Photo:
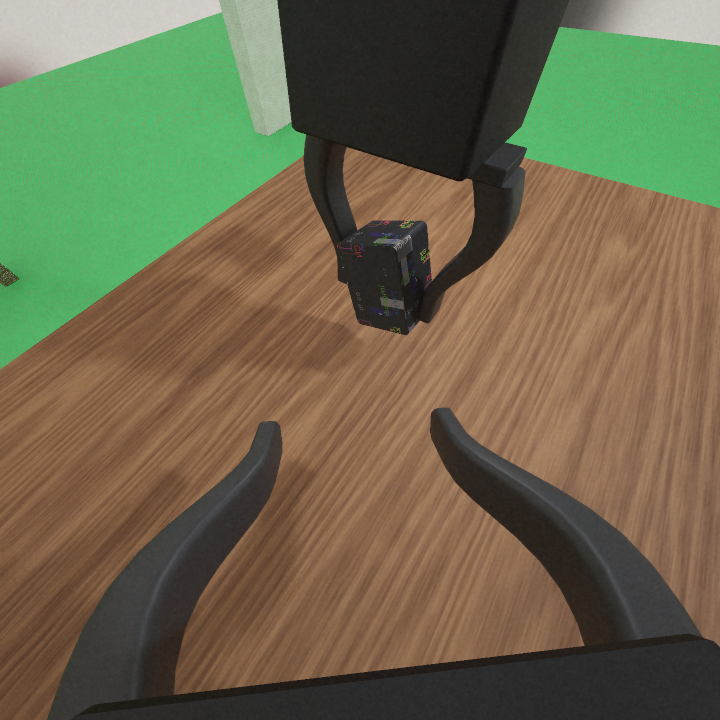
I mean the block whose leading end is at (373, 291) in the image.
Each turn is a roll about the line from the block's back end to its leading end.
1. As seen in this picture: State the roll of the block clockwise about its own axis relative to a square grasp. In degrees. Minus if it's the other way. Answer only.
-20
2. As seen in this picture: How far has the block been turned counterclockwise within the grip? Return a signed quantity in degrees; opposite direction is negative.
20
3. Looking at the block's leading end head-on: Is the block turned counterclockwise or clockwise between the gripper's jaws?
Counterclockwise
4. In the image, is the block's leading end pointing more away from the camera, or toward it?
Toward
